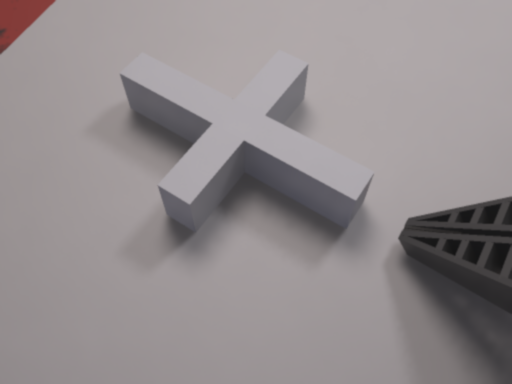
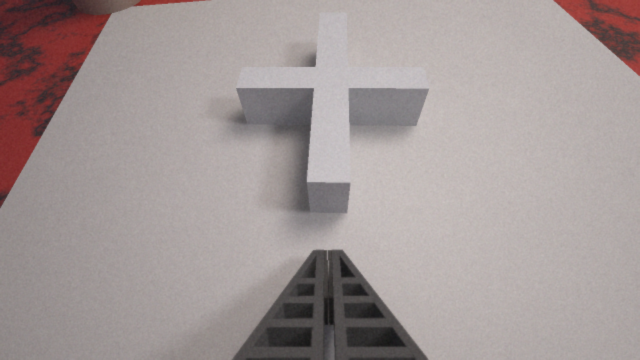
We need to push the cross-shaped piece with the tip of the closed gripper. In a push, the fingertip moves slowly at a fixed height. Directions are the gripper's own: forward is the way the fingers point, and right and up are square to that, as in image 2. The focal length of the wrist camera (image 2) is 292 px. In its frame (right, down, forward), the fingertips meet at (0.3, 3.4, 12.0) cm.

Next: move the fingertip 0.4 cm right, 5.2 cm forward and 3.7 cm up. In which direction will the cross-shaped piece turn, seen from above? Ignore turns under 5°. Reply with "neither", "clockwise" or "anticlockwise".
neither
